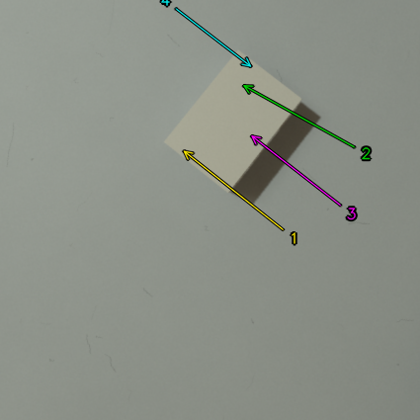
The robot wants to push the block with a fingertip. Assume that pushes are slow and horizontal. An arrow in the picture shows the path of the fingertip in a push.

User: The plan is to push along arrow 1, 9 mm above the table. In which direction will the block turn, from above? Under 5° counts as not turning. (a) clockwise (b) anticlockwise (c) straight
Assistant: a
